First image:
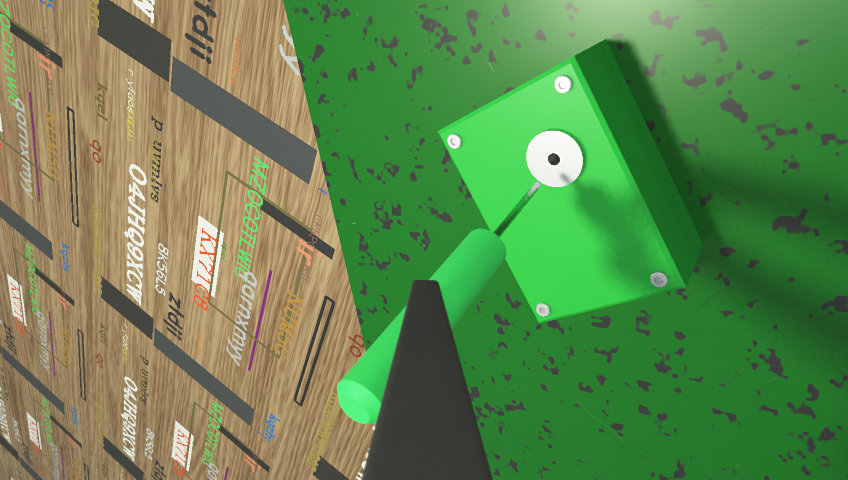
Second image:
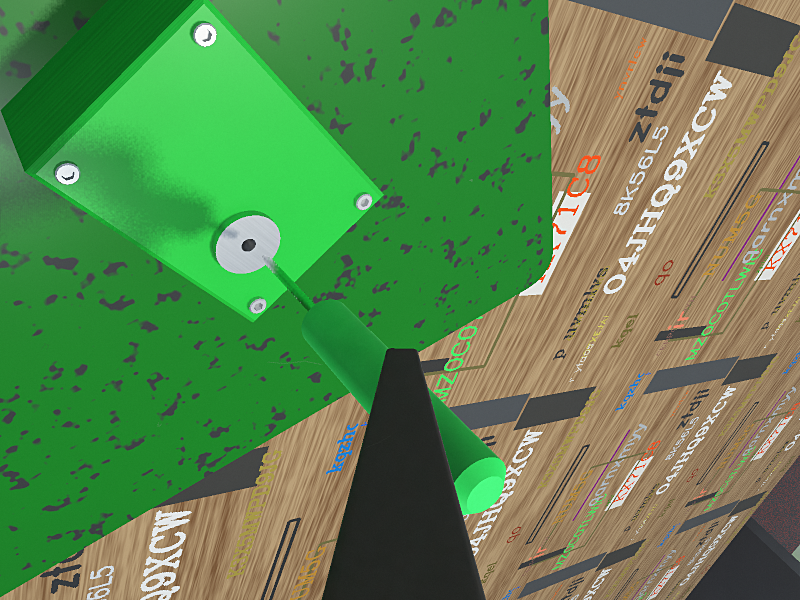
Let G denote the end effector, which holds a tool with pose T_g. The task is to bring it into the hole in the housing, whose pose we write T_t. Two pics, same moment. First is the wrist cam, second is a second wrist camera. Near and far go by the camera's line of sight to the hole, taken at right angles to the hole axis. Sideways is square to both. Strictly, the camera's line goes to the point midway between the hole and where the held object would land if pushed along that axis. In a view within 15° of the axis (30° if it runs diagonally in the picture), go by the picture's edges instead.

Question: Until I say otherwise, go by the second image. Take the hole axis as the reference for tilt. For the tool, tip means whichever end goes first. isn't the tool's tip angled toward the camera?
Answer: no
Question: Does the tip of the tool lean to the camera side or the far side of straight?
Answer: It leans to the far side, by 8°.
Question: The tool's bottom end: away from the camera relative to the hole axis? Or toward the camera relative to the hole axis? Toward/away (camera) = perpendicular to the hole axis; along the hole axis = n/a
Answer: toward
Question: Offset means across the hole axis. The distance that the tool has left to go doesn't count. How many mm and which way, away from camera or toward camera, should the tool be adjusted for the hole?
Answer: 3 mm away from the camera.
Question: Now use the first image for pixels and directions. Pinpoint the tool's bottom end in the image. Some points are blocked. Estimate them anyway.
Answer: (539, 181)
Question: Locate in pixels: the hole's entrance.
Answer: (553, 159)
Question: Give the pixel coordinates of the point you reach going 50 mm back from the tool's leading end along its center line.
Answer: (457, 282)
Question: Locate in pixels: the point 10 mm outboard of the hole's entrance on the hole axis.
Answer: (541, 169)
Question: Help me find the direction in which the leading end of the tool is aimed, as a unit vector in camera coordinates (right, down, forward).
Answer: [0.51, -0.53, 0.68]
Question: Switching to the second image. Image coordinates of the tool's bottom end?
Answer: (262, 255)
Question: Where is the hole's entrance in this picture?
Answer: (248, 245)
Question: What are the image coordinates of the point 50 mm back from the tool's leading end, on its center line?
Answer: (359, 359)
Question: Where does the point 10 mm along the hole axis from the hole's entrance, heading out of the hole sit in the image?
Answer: (263, 266)
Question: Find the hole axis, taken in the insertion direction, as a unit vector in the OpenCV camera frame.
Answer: [-0.51, -0.57, 0.64]
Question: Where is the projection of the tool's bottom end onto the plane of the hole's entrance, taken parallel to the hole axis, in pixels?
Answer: (247, 234)
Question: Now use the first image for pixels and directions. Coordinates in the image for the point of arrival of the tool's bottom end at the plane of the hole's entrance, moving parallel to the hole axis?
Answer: (552, 170)
